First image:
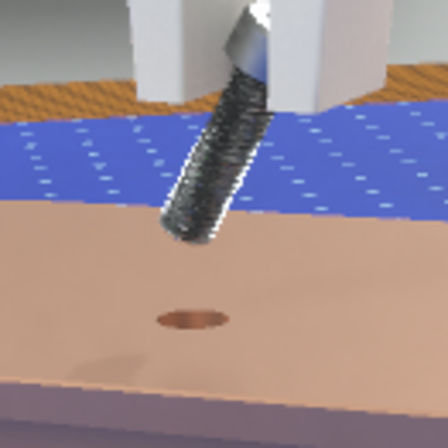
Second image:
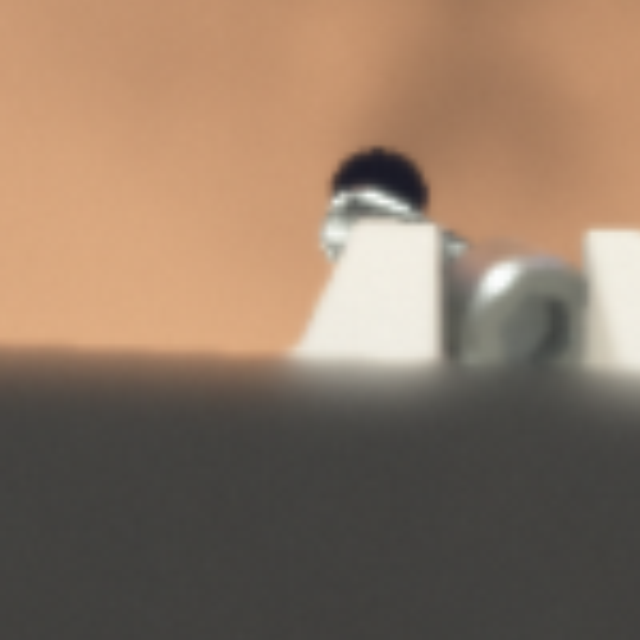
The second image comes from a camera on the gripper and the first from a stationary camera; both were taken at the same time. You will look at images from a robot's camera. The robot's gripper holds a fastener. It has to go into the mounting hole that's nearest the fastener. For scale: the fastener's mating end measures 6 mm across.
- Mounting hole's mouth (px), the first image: [193, 319]
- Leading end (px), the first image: [183, 231]
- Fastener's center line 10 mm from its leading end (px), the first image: [225, 149]
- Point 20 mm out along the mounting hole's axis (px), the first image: [192, 128]
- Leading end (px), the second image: [356, 228]
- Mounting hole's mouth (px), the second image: [378, 197]
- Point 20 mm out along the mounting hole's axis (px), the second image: [367, 282]
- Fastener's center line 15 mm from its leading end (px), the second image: [458, 288]
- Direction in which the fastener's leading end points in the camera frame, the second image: [-0.44, -0.14, 0.89]
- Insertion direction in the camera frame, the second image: [0.03, -0.17, 0.98]
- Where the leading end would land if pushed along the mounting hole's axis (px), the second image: [362, 192]
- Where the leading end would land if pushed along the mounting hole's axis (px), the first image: [184, 317]

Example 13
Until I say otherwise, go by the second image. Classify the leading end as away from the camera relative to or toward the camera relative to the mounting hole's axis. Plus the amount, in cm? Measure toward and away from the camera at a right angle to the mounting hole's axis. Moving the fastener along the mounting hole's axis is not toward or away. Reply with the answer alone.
0.02 cm toward

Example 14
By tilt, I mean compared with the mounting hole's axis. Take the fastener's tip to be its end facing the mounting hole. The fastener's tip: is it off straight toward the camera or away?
Away, by 5°.

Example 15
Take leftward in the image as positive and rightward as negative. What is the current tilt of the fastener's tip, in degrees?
28°

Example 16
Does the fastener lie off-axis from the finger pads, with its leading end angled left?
Yes
